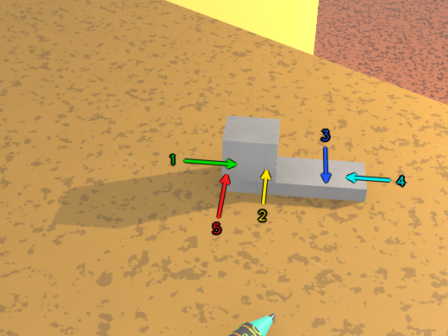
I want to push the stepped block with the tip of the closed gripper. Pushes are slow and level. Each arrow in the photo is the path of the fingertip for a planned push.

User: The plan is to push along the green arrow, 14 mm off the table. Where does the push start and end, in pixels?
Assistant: From [184, 160] to [234, 164]

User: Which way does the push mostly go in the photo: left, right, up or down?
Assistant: right

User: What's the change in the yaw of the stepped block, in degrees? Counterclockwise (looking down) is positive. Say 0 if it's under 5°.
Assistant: 0
